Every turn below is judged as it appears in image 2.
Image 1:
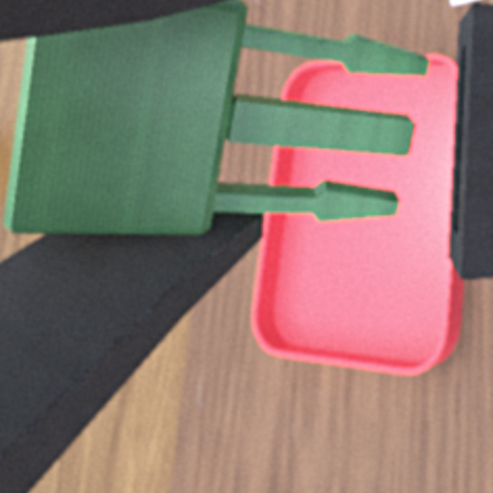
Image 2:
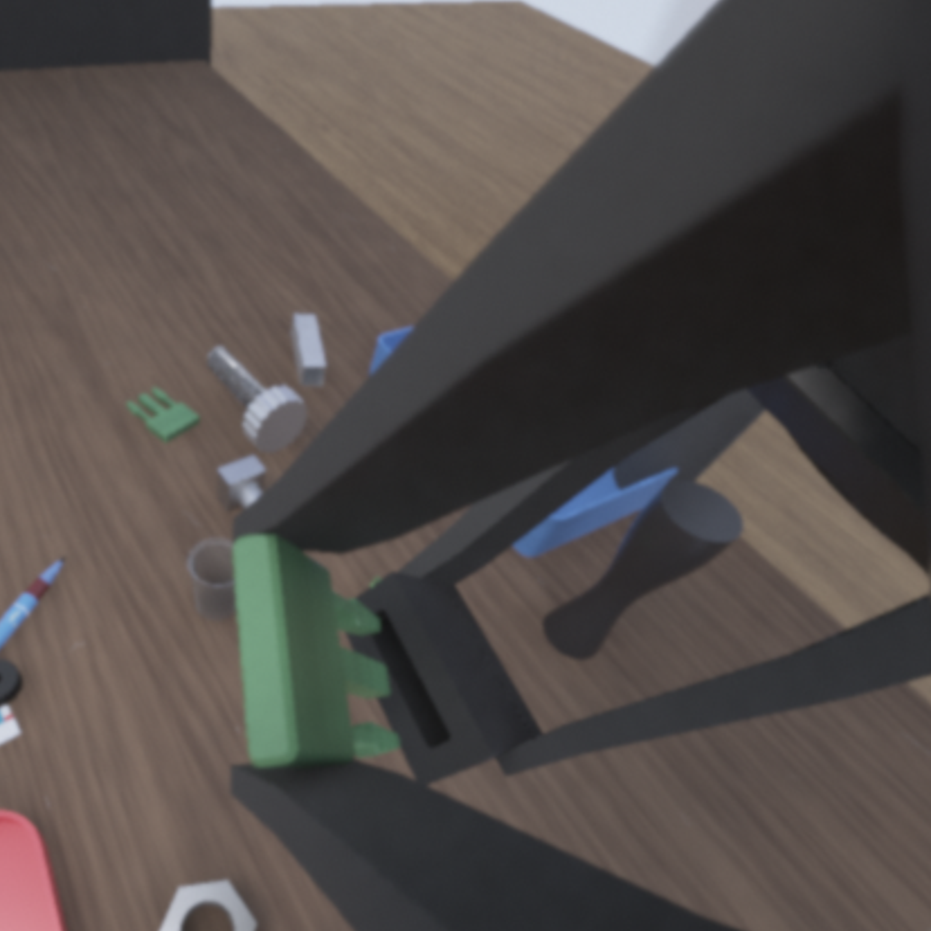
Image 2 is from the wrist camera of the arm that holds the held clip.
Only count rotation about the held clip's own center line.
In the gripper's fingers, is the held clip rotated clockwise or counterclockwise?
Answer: counterclockwise
